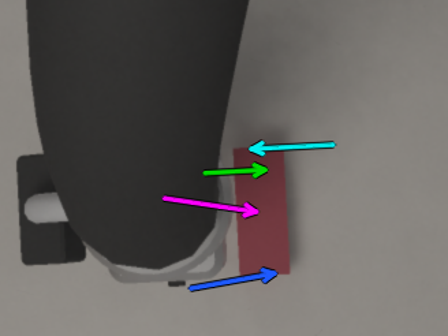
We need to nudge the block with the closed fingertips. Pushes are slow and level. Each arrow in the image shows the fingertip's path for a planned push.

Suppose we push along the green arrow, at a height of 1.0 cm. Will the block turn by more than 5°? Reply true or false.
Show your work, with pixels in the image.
The push goes from (205, 173) to (265, 169).
In the image, it goes mostly right.
The center of mass is at (261, 211).
The push's line passes above the center of mass.
Pushing right, above the center of mass, turns it clockwise.
Answer: true
